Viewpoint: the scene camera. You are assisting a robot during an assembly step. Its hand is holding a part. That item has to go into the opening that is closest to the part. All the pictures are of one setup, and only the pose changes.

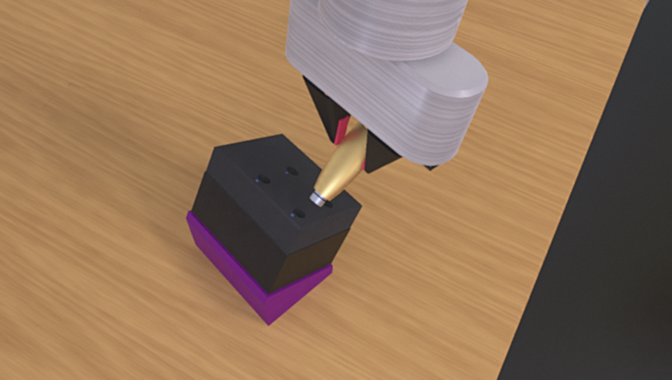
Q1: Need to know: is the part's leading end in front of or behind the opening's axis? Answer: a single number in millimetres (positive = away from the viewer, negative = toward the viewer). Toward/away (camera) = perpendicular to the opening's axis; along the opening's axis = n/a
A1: -0.7
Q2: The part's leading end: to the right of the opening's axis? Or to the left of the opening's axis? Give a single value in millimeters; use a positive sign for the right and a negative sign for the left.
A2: 6.7
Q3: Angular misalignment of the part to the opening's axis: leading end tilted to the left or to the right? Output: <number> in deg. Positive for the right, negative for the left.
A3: -12
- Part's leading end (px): (315, 202)
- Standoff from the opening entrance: 14.4 mm

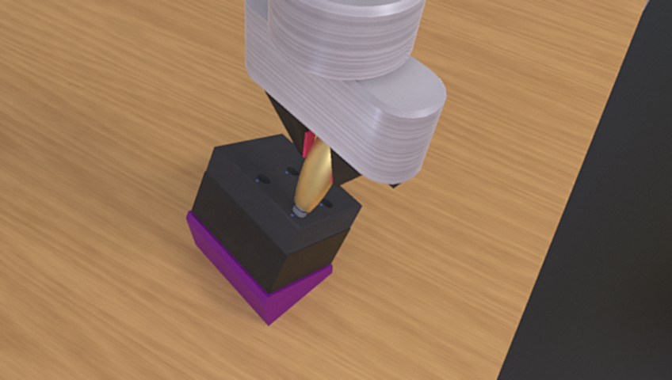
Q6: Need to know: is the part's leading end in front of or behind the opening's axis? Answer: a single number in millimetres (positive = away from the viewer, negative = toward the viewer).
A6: 0.0
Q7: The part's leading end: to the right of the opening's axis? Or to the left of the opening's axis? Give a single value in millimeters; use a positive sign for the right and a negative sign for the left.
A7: 0.0
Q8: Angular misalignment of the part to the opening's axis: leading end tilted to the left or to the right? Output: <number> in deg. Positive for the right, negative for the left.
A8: 0
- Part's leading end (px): (299, 212)
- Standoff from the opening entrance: 0.2 mm
